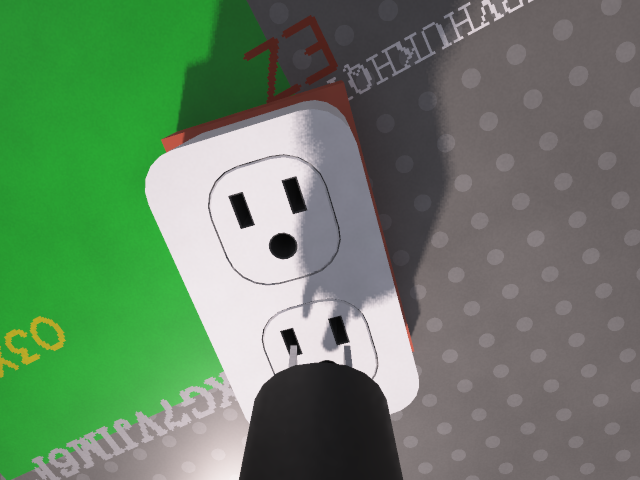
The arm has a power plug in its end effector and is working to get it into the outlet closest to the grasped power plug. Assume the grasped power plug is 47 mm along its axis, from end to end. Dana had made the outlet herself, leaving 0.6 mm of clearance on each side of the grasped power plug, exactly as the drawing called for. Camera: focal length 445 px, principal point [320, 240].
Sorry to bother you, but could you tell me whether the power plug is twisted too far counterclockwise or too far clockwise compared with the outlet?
Clockwise
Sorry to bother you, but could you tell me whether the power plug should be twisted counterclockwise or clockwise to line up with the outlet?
Counterclockwise
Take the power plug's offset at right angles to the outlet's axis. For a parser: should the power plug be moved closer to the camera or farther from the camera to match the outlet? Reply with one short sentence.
It should be moved closer to the camera.
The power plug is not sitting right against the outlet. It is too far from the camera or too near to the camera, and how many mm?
Too far from the camera, by 0.8 mm.
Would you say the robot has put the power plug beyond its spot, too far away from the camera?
Yes
